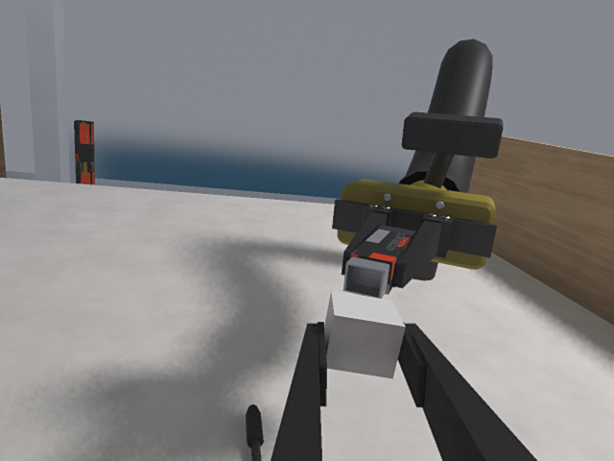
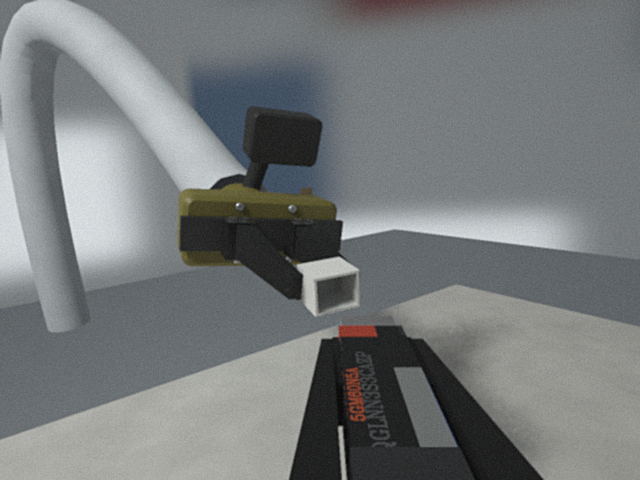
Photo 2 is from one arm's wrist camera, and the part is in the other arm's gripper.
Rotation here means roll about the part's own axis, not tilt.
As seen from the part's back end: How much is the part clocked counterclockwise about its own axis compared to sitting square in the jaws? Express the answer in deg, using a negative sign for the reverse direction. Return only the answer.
-10

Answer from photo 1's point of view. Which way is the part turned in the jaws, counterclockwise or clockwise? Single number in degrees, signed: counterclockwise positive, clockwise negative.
-10

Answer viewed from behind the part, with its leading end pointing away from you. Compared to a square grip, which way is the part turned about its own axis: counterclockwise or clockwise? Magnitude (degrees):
clockwise, 10 degrees

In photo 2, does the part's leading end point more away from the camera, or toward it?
toward

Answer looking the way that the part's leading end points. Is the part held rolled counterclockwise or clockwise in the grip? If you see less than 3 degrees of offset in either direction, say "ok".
clockwise
